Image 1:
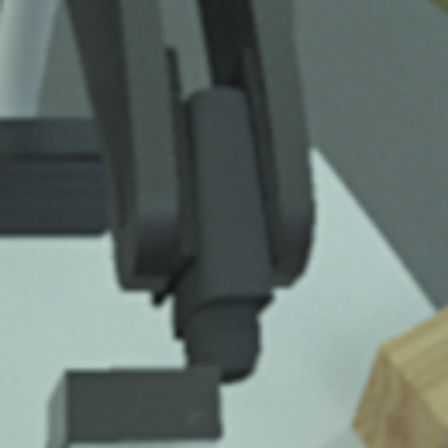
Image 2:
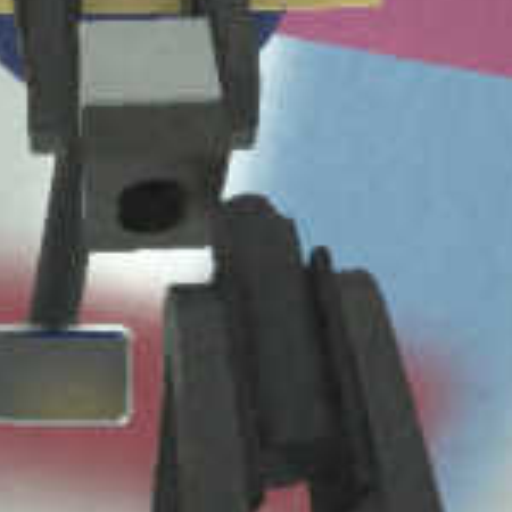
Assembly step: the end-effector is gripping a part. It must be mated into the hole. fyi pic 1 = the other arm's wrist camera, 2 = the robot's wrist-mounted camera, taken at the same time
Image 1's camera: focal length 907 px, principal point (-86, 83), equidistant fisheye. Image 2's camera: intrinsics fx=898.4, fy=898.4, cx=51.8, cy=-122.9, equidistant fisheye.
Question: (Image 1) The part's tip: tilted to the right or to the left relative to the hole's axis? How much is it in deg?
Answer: left, 1.1 degrees
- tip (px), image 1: (223, 378)
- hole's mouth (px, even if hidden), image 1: (126, 387)
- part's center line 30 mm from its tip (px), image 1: (207, 151)
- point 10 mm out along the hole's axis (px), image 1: (123, 307)
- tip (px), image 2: (241, 214)
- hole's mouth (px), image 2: (153, 207)
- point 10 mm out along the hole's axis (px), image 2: (159, 276)
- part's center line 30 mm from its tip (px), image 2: (280, 432)
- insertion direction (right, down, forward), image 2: [0.00, -0.57, 0.82]
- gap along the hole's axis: 0.0 cm
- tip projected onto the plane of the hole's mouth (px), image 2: (241, 213)
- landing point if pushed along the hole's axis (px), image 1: (223, 380)

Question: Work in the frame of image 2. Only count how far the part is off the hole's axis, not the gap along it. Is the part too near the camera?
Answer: No

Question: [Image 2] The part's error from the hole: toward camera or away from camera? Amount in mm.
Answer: Away from camera, 4 mm.

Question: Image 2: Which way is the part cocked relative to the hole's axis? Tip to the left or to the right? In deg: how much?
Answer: left, 1.1 degrees
